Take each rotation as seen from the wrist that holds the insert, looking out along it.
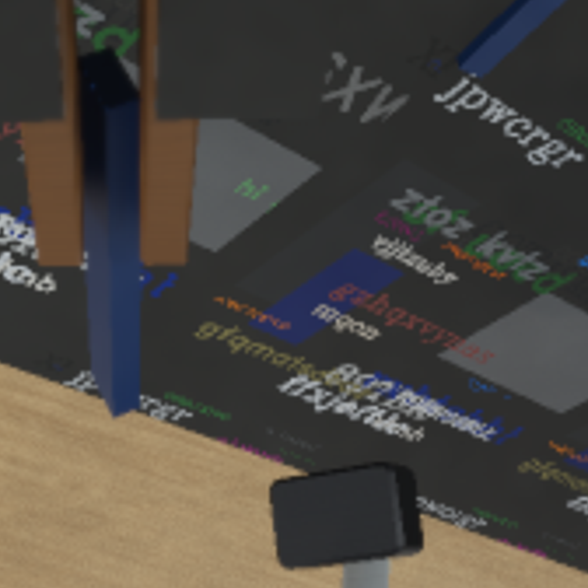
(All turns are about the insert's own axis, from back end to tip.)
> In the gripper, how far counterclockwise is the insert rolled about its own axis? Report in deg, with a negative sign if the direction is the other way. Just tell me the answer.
23
